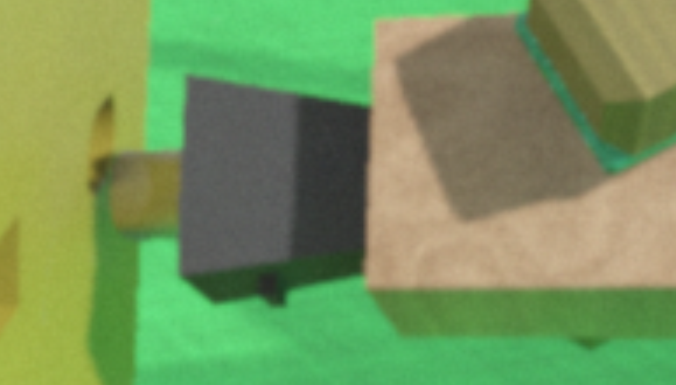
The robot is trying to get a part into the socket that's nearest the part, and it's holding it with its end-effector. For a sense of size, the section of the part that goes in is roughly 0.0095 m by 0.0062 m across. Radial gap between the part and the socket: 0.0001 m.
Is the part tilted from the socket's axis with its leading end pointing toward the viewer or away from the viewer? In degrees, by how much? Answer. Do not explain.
2° away

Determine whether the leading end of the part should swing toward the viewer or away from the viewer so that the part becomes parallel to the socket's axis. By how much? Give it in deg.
2° toward

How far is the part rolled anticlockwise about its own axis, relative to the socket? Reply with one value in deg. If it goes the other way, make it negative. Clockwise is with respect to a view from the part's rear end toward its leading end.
-29

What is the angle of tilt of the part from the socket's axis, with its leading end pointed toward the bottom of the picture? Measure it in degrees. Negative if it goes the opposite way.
+6

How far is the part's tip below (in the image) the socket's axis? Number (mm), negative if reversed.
+3.7

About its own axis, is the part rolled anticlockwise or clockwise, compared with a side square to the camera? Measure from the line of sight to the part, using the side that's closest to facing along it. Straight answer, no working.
clockwise

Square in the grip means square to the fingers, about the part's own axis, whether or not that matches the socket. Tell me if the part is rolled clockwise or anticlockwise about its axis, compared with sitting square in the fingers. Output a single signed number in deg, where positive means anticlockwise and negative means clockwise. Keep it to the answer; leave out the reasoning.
+11

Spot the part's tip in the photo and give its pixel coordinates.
(123,196)

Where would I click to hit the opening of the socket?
(102,145)

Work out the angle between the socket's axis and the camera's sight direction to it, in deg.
79

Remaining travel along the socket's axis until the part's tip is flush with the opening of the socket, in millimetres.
1.7 mm

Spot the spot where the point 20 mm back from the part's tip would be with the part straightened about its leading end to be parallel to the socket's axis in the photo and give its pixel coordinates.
(394,217)
